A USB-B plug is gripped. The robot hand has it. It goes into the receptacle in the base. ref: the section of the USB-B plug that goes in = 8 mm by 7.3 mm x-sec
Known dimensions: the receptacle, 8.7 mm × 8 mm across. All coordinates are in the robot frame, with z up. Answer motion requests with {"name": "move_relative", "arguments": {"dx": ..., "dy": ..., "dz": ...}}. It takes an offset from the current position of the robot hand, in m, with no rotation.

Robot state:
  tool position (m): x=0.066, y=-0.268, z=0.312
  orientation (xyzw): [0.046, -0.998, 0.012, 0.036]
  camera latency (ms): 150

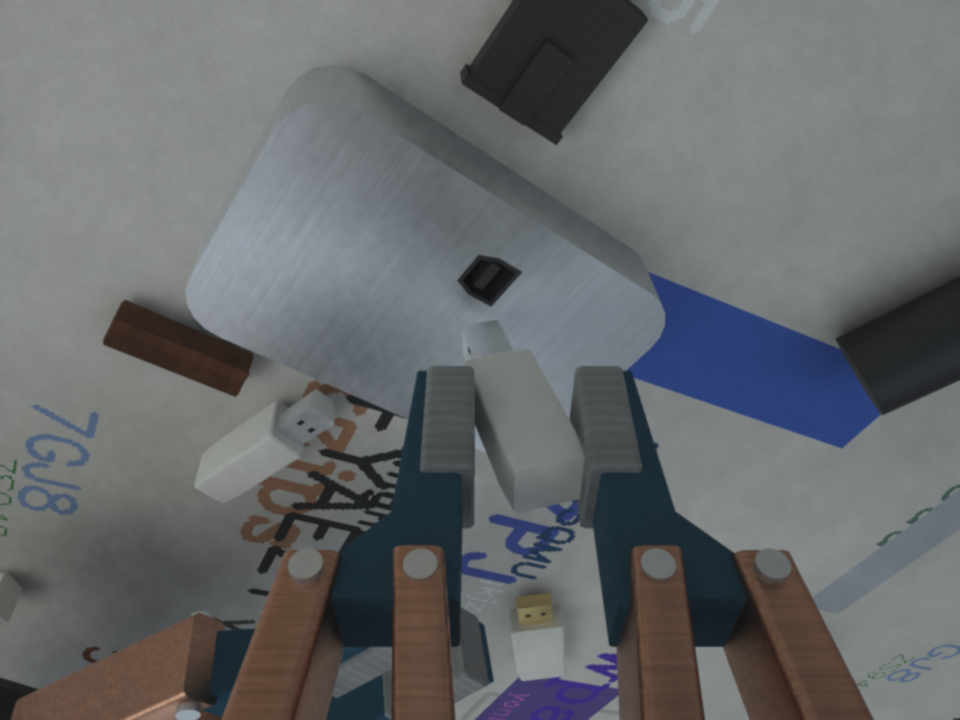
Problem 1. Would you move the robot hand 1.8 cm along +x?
{"name": "move_relative", "arguments": {"dx": 0.018, "dy": 0.000, "dz": 0.000}}
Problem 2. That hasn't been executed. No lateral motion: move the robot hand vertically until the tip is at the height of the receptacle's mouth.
{"name": "move_relative", "arguments": {"dx": 0.000, "dy": 0.000, "dz": -0.008}}
